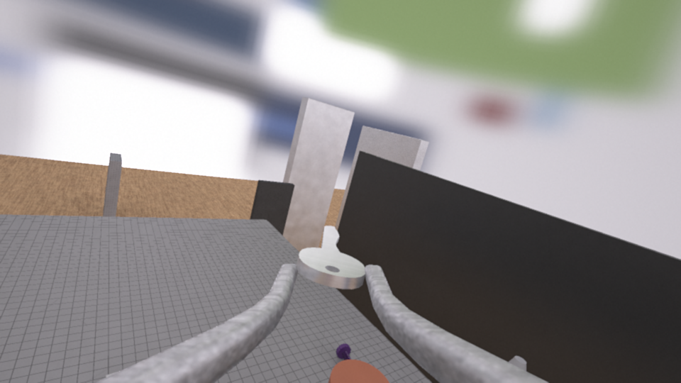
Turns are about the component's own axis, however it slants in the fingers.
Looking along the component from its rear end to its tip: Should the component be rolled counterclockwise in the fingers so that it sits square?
yes

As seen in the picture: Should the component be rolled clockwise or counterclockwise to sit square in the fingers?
counterclockwise

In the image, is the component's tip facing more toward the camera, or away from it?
away

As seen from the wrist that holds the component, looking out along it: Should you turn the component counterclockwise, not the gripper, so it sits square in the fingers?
yes
